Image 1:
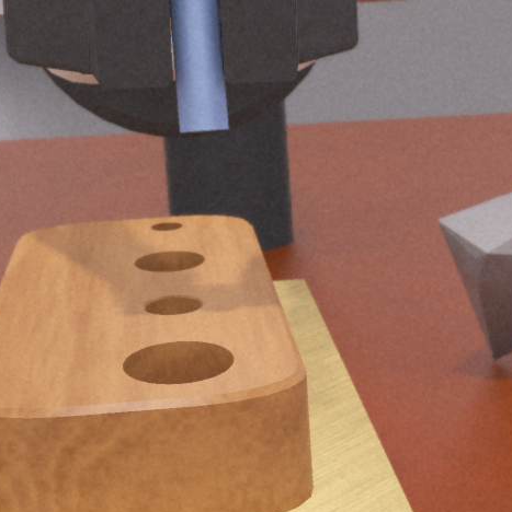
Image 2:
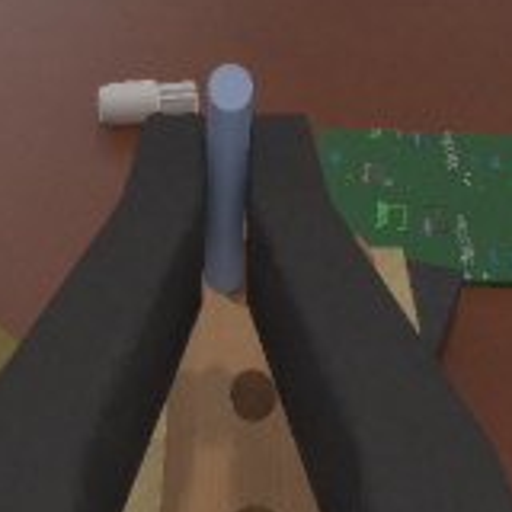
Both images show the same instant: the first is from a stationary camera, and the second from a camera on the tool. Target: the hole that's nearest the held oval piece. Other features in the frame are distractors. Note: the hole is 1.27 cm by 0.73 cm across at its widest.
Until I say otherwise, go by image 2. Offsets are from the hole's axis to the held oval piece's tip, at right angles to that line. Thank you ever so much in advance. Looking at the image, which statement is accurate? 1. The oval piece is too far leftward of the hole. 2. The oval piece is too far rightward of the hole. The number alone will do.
1
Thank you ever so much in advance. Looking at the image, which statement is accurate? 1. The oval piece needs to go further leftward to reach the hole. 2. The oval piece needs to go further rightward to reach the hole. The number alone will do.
2
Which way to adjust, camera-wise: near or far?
Near.
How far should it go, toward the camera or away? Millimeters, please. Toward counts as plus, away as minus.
+4 mm
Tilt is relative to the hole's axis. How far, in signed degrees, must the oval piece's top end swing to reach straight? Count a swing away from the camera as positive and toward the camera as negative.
+7°
